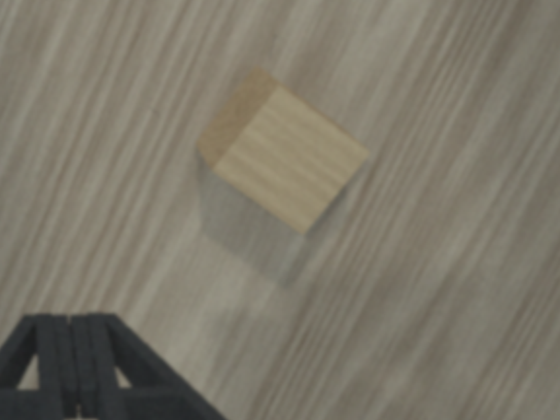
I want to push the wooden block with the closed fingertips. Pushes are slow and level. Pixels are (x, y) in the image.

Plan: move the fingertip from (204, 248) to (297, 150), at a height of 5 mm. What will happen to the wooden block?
It slides, and turns counterclockwise by about 35° (seen from above).
